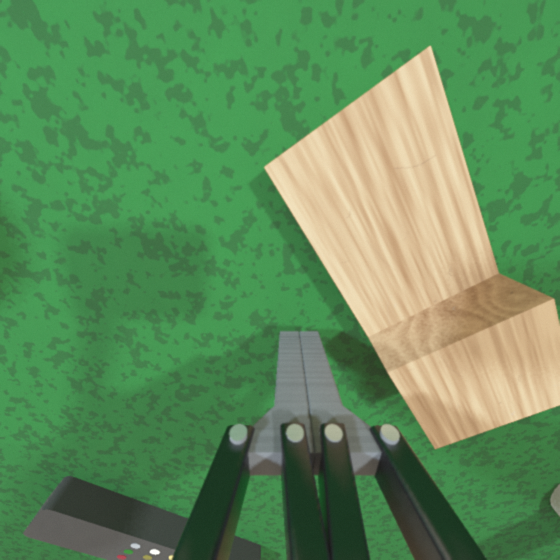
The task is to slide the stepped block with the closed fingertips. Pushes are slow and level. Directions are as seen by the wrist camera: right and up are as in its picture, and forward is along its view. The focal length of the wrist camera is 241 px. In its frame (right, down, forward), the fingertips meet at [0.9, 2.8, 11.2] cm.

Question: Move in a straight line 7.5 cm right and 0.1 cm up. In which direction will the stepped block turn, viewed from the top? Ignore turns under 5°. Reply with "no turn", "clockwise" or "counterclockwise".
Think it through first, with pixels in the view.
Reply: The push goes from [298, 340] to [460, 338].
In the view, it goes mostly right.
The center of mass is at [428, 306].
The push's line passes below the center of mass.
Pushing right, below the center of mass, turns it counterclockwise.
Answer: counterclockwise
